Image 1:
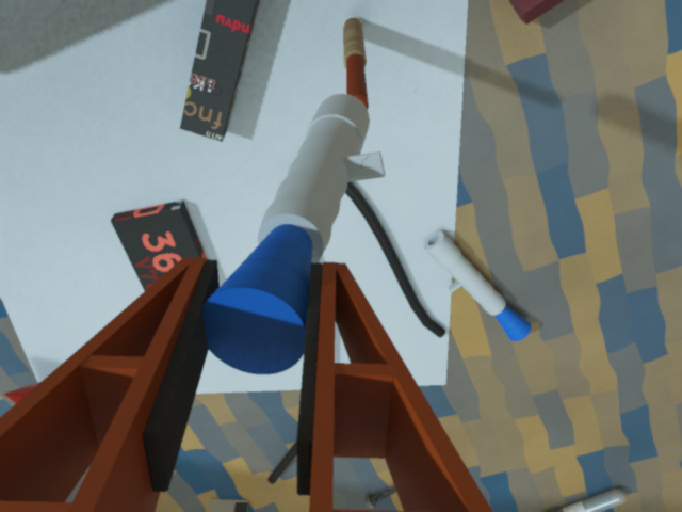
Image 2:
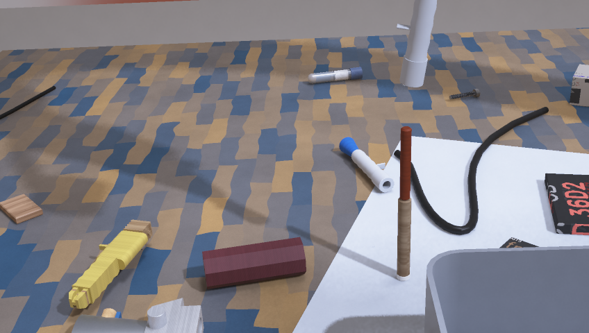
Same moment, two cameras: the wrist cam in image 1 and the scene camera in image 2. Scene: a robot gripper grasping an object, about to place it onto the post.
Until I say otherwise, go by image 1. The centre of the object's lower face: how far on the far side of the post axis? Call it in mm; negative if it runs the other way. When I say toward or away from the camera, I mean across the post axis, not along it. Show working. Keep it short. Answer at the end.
Image 1: leading end at (343, 119), post at (357, 107)
Image 2: leading end at (411, 82), post at (406, 127)
Let g be the gap along the axis, d the offset away from image 1's camera, and s the offset to the right in image 1
s ≈ -3.6 mm
In image 1 it looks 2.4 mm out along the axis: 0.33 g + 0.94 d + 0.03 s = 2.4
In image 2 it looks 22.2 mm out along the axis: 0.92 g + 0.39 d + 0.09 s = 22.2
Solving: g = 27.4 mm, d = -7.0 mm
Answer: -7.0

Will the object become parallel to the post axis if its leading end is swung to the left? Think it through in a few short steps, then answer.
Leading end at (343, 119)
50 mm back along its center line: (293, 236)
If it were straight, that would be at (343, 239)
The difference has a component of 49.8 px to the left
At about 6.73 px/mm, that's 49.8 / 6.73 = 7.4 mm
Its back end leans asin(7.4 / 50) = 9° that way, so its leading end points to the right
Answer: yes

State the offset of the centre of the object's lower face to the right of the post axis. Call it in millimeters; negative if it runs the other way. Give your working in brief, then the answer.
Leading end at (343, 119), post at (357, 107)
Gap along the axis ≈ 27.5 mm
Pushed straight on, it lands at (343, 81)
Its miss has a component of 13.9 px to the left
Scale that way ≈ 3.88 px/mm
Offset = 13.9 / 3.88 = 3.6 mm
Answer: -3.6
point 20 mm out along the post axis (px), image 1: (359, 135)
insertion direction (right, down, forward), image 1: [0.00, -0.54, 0.84]
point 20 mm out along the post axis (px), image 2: (406, 91)
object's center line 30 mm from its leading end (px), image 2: (421, 24)
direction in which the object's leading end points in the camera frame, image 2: [-0.09, 0.86, 0.50]
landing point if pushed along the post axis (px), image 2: (410, 133)
